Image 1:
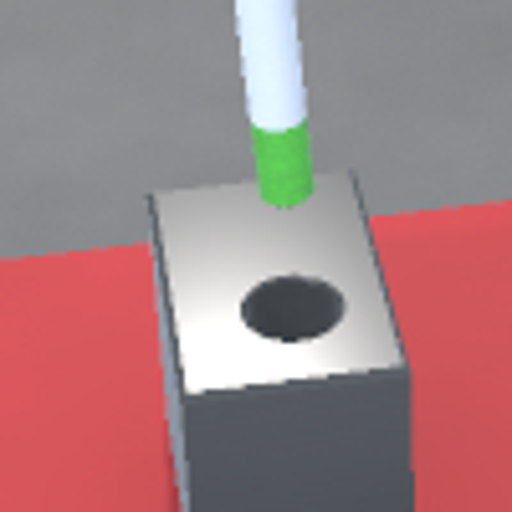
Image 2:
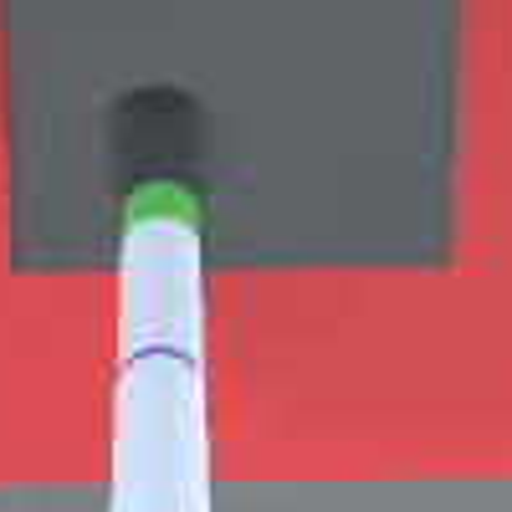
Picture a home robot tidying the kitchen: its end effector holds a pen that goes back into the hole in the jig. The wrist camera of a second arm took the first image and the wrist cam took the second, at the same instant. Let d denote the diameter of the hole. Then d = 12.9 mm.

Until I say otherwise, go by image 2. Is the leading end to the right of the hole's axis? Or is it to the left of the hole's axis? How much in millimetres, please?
Right, 0.3 mm
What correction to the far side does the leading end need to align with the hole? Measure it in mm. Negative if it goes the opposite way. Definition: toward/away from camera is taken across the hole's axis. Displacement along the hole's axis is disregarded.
-0.1
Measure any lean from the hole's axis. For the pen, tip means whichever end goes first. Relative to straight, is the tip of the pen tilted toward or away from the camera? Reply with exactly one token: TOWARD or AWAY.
AWAY
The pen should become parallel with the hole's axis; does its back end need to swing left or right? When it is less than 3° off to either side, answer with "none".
none
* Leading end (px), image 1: (287, 195)
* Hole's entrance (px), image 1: (292, 307)
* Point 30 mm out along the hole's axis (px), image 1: (284, 122)
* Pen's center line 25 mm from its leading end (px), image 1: (268, 32)
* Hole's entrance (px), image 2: (157, 150)
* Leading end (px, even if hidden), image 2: (160, 214)
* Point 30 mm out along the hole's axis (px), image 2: (157, 256)
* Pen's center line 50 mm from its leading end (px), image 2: (160, 393)
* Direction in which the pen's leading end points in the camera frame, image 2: [-0.02, -0.39, 0.92]
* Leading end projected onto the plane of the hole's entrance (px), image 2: (160, 151)
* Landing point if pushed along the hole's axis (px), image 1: (293, 306)
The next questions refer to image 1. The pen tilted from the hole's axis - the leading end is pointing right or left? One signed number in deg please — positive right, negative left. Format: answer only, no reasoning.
3
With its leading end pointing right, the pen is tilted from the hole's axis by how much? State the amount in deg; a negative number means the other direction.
3
